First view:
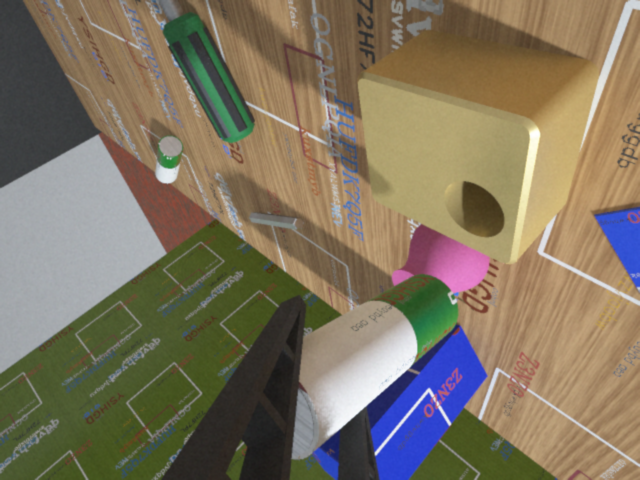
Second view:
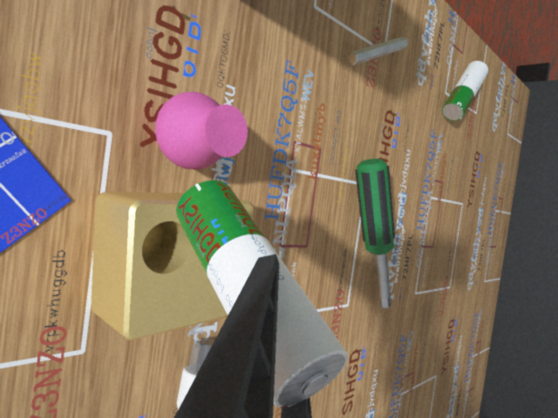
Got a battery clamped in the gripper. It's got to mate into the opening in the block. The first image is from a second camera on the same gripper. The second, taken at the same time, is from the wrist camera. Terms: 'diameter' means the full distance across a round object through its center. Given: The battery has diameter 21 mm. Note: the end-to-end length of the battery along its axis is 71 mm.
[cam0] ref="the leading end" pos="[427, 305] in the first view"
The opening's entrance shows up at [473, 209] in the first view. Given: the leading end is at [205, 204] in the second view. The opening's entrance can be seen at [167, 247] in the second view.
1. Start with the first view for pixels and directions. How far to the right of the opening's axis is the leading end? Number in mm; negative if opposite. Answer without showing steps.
10.3
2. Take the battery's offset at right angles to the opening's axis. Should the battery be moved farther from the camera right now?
No
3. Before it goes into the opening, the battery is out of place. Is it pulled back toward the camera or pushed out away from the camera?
Pushed out
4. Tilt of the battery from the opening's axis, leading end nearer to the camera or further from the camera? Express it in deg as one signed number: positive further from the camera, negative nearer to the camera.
30
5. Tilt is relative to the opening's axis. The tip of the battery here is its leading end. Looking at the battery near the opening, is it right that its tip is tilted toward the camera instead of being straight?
No
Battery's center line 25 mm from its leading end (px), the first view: [388, 333]
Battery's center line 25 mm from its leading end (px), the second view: [235, 253]
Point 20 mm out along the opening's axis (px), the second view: [194, 258]
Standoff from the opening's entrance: 26.5 mm
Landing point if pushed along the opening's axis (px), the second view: [166, 196]
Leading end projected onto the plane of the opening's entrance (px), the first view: [473, 255]
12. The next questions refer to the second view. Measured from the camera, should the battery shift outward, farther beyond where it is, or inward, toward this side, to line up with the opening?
Outward
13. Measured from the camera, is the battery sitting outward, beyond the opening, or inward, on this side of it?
Inward
